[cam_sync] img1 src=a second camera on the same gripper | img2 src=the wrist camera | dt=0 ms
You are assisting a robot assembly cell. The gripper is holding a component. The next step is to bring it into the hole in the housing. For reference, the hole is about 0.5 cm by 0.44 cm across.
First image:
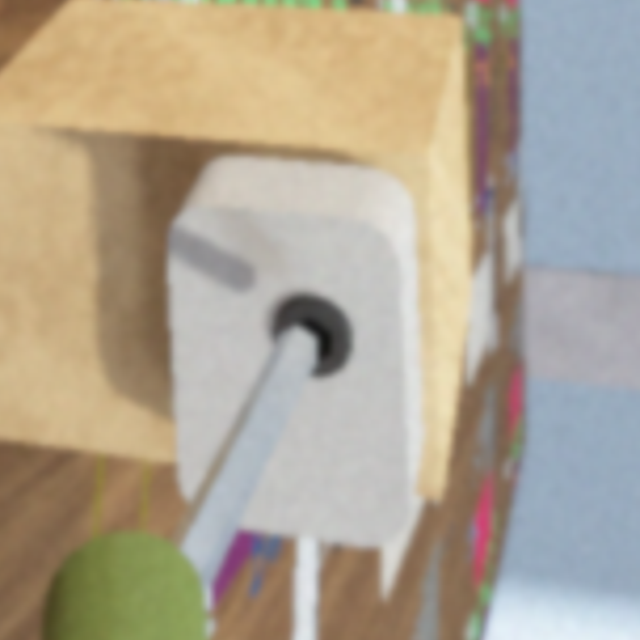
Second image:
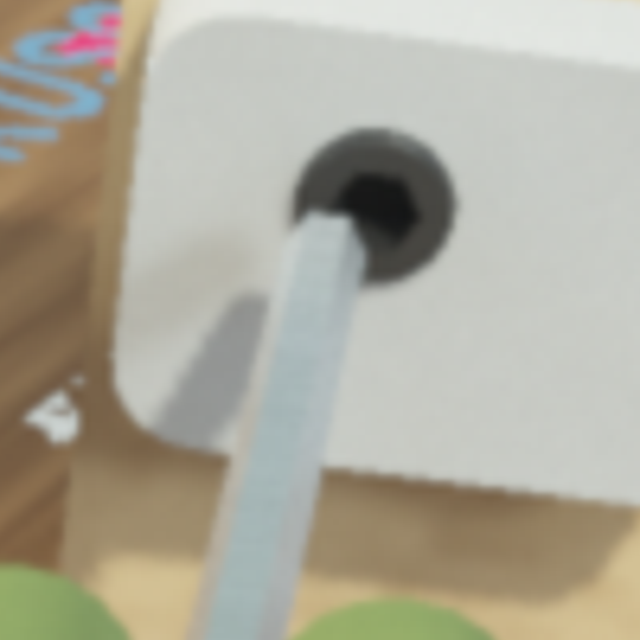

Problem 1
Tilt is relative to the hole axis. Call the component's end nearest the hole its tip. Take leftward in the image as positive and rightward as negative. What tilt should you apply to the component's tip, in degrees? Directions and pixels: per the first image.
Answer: 5°
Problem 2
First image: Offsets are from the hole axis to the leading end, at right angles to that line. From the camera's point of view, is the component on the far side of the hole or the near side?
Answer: The near side
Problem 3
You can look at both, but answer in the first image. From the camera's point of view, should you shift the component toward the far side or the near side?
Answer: The far side
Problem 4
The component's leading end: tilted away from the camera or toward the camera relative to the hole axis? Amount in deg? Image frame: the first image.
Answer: 3° away
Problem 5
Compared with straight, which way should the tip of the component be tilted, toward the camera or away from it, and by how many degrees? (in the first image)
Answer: Toward the camera, 3°
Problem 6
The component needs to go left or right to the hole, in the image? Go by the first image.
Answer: Right
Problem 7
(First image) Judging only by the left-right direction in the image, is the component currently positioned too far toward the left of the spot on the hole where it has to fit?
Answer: Yes
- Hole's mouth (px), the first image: x=311, y=340
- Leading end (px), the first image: x=298, y=346
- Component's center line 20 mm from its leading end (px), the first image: x=236, y=469
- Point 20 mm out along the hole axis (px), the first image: x=268, y=477
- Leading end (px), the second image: x=325, y=246
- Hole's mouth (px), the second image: x=374, y=212
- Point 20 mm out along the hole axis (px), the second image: x=374, y=370
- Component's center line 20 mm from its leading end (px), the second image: x=283, y=430
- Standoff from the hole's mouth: 5 mm
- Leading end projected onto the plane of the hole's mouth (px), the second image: x=326, y=209
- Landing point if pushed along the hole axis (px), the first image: x=308, y=316
